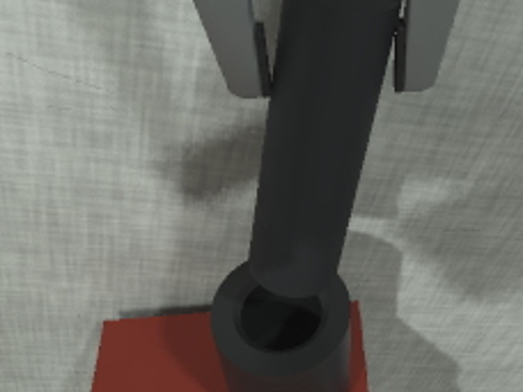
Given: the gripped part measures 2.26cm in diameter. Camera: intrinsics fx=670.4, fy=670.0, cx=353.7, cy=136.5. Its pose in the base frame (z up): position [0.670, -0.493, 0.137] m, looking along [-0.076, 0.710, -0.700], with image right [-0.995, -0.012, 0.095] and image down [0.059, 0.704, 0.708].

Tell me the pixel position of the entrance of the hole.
(281, 309)

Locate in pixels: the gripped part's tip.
(293, 263)

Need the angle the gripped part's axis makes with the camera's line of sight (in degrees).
44

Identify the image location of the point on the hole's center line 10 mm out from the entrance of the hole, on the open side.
(278, 289)

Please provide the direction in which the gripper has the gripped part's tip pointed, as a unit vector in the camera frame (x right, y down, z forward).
[-0.18, 0.81, 0.56]

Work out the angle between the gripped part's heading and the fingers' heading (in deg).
16

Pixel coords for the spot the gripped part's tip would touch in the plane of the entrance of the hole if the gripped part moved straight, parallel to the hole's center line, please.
(297, 313)

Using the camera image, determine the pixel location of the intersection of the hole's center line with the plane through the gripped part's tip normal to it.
(274, 258)

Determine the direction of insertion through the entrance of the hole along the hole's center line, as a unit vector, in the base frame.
[0.00, 1.00, 0.00]

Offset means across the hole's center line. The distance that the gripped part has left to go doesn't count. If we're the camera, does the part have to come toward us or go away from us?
away from us

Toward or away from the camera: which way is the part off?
Toward the camera

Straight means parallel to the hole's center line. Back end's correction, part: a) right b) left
b

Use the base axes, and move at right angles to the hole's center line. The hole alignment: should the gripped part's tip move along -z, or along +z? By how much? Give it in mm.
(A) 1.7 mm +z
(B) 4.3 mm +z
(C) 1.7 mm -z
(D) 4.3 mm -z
C

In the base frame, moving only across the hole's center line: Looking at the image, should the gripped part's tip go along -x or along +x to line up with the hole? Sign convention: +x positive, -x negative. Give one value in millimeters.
+4.6

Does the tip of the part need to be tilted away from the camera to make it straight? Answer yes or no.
yes

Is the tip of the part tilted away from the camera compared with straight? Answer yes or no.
no

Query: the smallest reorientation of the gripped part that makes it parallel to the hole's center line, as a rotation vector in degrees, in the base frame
[-9, 0, 11]
